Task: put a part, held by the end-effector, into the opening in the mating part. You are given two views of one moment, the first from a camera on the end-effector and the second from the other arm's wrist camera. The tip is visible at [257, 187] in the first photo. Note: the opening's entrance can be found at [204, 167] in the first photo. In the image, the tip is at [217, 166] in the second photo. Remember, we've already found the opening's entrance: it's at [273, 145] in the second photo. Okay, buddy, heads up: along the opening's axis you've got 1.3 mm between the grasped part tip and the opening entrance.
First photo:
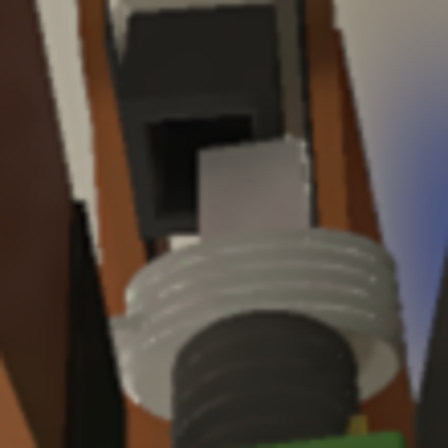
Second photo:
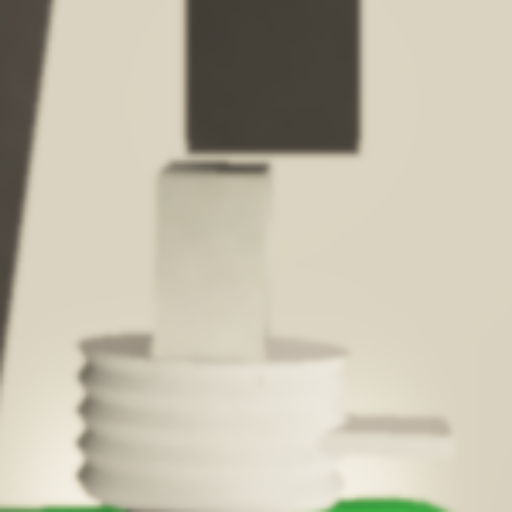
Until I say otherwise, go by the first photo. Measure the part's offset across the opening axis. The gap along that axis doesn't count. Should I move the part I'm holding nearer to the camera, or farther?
I should move it nearer.
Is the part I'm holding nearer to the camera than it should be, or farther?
It's farther than it should be.
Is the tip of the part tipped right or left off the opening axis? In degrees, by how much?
1.4° left
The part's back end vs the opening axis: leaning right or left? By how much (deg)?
1.4° right
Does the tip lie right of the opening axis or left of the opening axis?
right
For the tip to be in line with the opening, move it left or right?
left
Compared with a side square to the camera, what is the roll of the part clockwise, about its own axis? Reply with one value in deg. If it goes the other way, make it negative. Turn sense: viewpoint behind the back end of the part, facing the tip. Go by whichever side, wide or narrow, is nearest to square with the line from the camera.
-5.8
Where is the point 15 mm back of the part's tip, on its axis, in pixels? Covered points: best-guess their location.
[261, 304]
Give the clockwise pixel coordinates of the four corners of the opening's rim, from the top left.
[146, 122], [252, 115], [260, 209], [160, 216]
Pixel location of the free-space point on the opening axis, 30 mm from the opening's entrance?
[192, 421]
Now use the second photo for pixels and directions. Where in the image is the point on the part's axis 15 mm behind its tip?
[212, 381]
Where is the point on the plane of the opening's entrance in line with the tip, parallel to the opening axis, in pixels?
[216, 147]
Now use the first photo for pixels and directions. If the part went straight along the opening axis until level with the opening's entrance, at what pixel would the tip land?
[257, 177]
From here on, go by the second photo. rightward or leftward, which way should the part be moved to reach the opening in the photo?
rightward
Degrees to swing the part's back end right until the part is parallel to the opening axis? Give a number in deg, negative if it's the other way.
1.4
